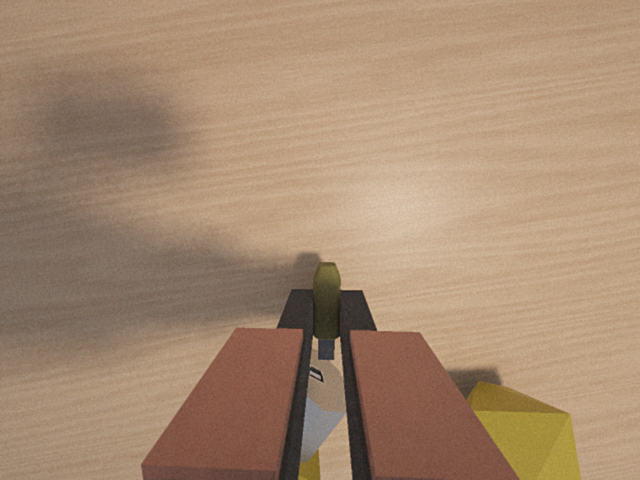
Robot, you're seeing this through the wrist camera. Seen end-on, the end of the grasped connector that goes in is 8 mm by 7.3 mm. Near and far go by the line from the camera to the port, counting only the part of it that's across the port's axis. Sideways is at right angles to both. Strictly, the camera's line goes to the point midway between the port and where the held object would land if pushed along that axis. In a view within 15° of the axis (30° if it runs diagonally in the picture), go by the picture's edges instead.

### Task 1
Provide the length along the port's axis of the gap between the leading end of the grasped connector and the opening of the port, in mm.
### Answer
11 mm

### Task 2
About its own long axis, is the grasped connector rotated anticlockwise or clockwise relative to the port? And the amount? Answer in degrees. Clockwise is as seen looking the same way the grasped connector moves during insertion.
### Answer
clockwise, 7 degrees

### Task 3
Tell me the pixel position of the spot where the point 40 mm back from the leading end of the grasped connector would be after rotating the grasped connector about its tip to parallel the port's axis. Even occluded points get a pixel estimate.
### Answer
(373, 291)

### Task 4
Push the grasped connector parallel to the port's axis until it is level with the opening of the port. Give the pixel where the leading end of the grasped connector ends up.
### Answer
(314, 371)

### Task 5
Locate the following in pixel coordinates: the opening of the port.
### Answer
(316, 373)

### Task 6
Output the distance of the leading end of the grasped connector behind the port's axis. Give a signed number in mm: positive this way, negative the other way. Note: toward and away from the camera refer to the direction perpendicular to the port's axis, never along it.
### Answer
0

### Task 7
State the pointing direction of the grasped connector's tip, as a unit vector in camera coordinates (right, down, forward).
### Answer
[0.00, 0.98, 0.18]

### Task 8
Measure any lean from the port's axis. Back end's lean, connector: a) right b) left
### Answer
b

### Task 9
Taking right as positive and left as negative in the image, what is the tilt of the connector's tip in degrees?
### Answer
30°
